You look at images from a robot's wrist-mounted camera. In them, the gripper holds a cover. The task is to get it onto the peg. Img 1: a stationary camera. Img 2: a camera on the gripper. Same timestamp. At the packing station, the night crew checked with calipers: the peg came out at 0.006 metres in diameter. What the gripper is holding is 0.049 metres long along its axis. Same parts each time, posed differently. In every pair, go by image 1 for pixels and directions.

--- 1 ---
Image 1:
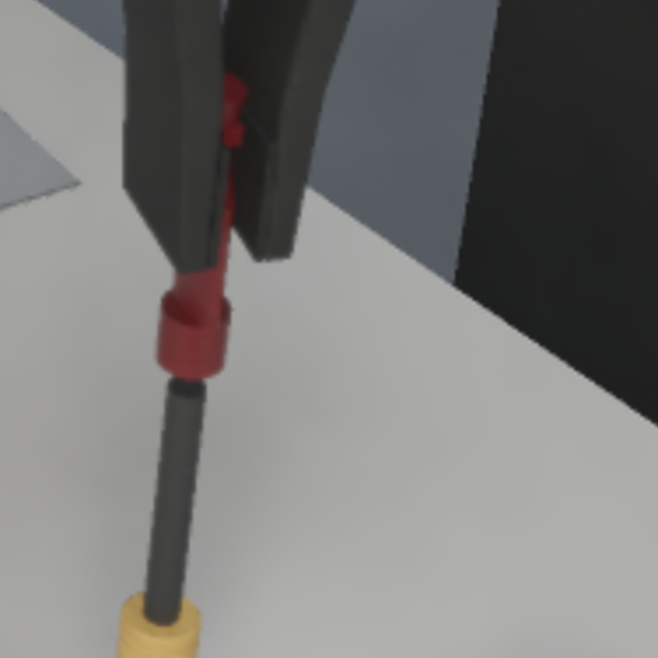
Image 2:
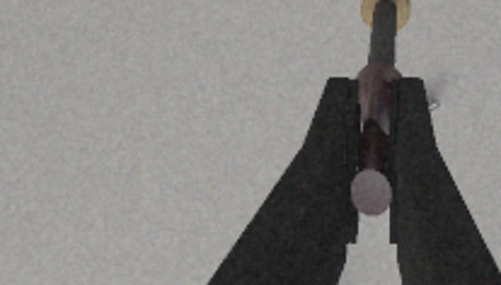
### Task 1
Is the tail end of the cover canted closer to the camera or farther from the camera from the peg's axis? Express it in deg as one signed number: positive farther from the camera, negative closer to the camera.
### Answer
0
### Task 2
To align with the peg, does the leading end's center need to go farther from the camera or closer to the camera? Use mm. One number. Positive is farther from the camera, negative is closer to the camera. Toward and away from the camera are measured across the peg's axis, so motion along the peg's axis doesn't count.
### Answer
0
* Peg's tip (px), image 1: (187, 385)
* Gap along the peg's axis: 5 mm

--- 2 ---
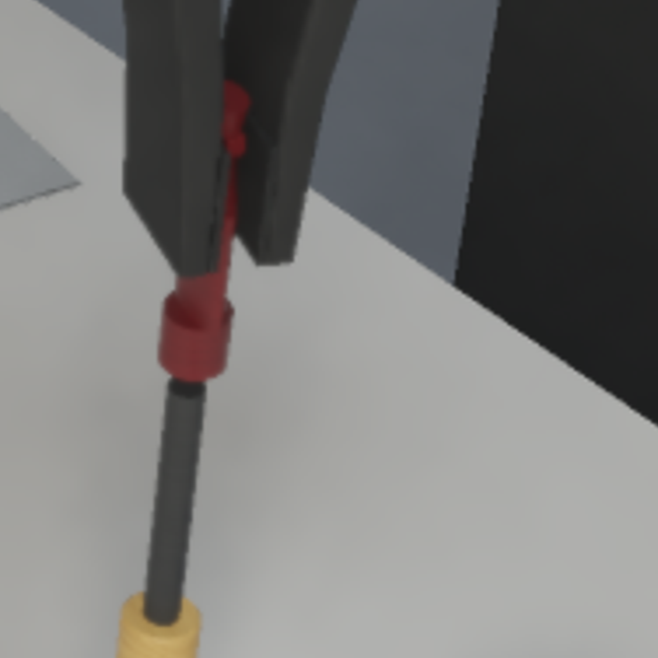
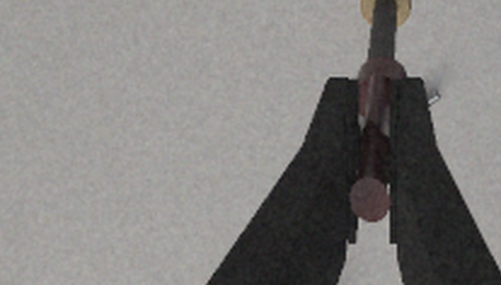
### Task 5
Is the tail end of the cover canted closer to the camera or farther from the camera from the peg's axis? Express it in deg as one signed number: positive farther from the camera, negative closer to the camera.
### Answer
-2
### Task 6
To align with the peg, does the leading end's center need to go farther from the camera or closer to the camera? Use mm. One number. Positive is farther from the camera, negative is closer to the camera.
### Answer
-1
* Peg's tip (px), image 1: (187, 385)
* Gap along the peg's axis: 4 mm

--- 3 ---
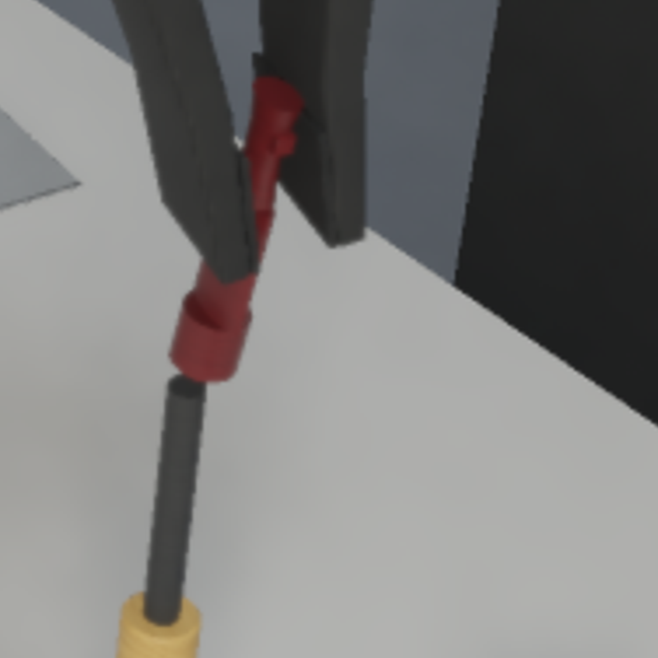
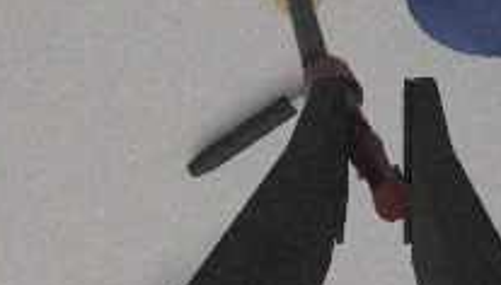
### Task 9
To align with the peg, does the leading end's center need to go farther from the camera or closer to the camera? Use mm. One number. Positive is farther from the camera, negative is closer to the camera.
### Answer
0
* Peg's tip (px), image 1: (187, 385)
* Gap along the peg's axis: 5 mm

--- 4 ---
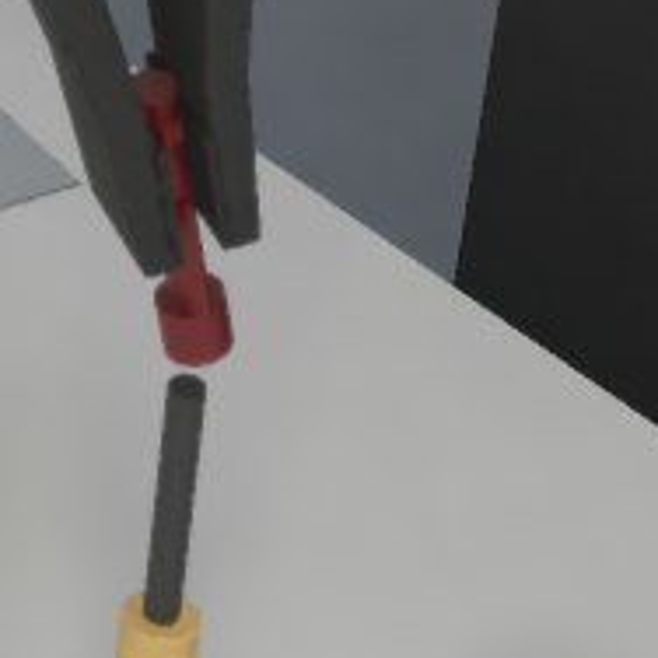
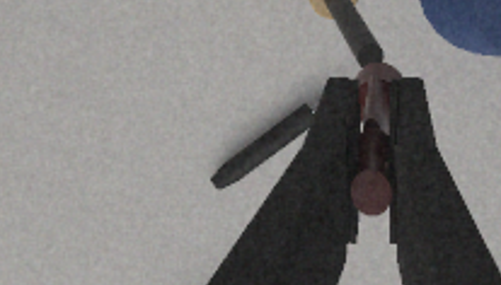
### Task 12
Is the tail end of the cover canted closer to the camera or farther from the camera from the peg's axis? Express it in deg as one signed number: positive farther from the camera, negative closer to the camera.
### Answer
-6
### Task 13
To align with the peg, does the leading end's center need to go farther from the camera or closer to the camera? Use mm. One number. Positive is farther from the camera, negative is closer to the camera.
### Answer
3
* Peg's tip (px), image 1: (187, 385)
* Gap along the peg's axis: 10 mm

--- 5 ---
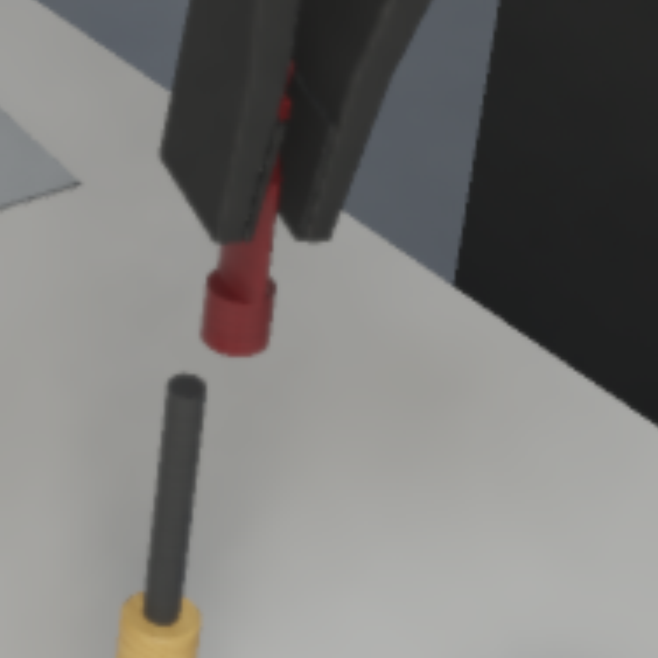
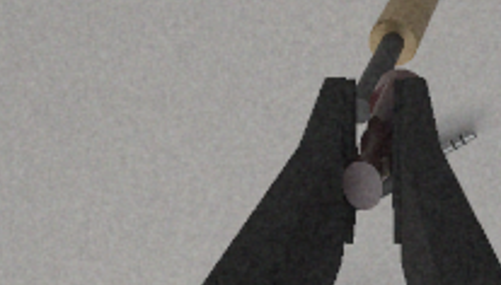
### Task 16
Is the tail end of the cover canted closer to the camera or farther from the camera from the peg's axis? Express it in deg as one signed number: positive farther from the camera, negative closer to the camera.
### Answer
3
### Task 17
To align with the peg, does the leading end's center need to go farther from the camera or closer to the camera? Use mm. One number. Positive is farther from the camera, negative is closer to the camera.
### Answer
-10
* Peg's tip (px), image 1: (187, 385)
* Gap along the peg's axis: 3 mm
